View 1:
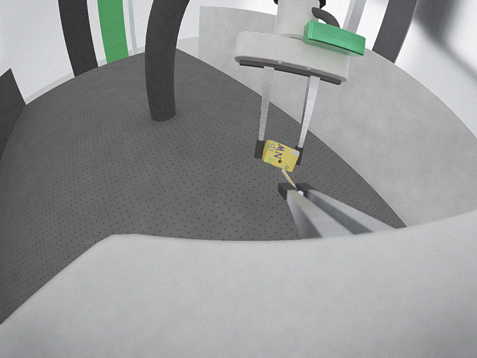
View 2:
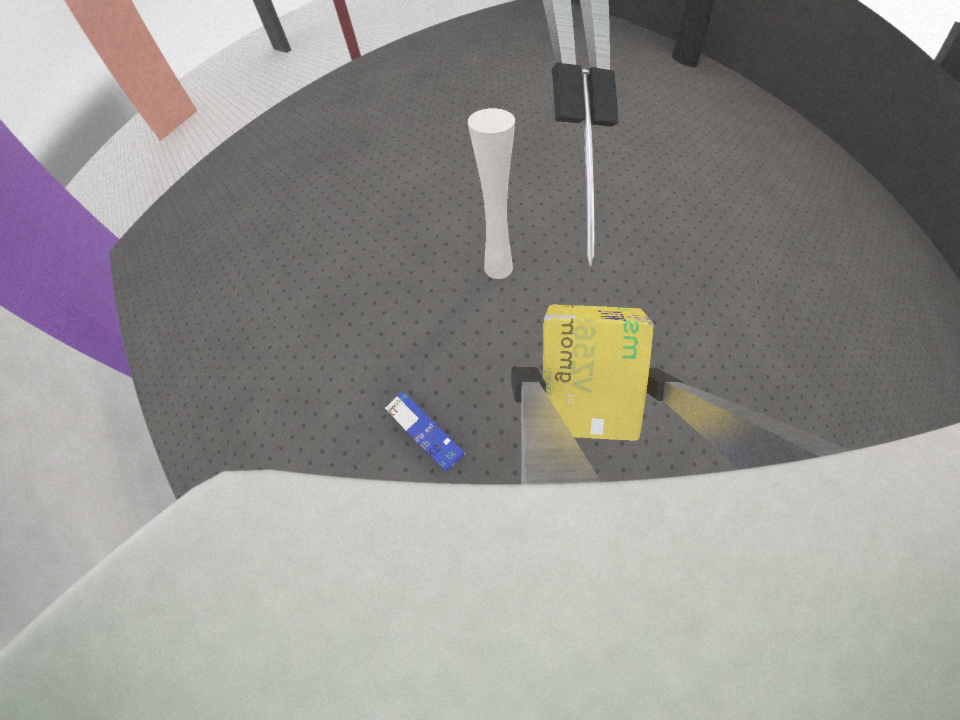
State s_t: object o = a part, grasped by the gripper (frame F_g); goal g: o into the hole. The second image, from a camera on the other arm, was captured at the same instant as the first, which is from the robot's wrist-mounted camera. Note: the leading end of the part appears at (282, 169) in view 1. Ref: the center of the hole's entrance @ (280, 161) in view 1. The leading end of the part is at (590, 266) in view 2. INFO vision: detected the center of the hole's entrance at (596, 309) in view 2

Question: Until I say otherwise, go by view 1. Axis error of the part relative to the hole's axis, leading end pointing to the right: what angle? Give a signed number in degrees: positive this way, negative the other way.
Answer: 1
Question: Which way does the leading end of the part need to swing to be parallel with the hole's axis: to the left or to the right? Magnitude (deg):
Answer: left, 1 deg
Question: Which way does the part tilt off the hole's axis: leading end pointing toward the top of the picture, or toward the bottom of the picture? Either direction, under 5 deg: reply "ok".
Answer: ok
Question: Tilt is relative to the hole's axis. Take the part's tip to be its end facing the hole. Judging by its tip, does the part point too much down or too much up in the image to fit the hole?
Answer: up
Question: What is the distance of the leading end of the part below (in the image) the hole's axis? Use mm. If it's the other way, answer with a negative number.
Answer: 6.6
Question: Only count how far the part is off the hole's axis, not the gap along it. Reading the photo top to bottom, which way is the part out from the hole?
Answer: Toward the bottom
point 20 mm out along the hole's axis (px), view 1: (283, 164)
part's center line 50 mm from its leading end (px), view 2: (588, 138)
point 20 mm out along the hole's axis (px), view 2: (597, 254)
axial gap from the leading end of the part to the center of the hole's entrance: 15.1 mm
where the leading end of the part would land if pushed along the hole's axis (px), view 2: (589, 305)
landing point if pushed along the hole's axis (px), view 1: (279, 167)
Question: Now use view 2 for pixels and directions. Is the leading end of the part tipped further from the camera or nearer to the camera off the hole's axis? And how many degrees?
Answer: nearer, 3 deg
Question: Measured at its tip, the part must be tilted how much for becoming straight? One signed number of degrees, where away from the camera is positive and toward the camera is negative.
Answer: +3°
